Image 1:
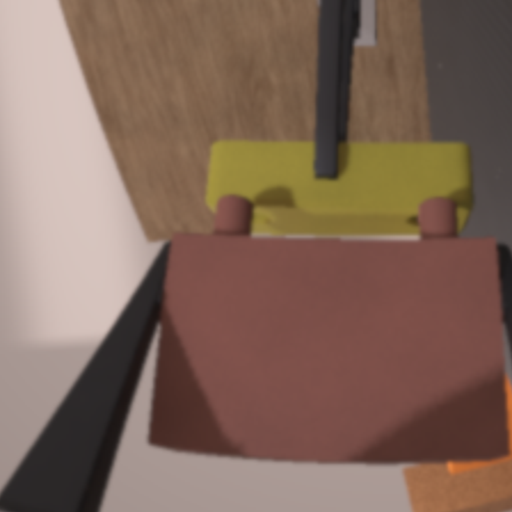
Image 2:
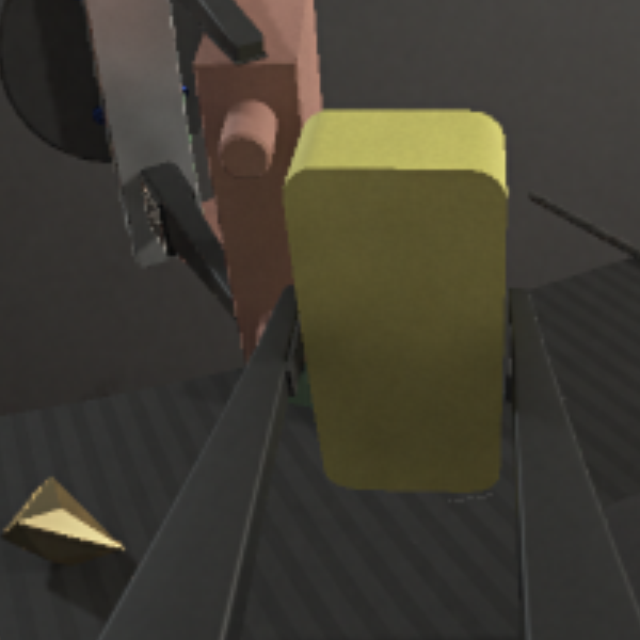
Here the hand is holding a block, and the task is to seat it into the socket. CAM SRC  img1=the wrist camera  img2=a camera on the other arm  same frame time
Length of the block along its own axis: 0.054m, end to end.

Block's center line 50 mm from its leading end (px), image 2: (281, 118)
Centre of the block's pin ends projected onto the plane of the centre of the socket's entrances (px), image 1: (336, 192)

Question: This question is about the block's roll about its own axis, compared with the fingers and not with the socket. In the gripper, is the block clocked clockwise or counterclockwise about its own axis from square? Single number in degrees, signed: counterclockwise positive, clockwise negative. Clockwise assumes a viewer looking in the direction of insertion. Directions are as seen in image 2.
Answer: 0
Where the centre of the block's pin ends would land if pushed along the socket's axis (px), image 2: (258, 282)
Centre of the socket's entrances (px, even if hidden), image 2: (393, 282)
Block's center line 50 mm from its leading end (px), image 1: (328, 441)
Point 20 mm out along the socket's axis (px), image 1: (336, 300)
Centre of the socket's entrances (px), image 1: (338, 220)
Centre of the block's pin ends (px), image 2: (261, 271)

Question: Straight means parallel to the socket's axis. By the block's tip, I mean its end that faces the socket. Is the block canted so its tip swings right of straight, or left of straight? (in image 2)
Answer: Right

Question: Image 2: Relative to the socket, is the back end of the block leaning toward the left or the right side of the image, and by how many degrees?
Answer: Toward the left side, 7 degrees

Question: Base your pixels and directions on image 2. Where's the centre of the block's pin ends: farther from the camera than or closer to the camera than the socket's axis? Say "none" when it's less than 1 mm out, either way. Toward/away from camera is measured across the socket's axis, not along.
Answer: Farther
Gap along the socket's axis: 2.6 mm
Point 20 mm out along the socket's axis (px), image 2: (402, 208)
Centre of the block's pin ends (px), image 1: (335, 203)
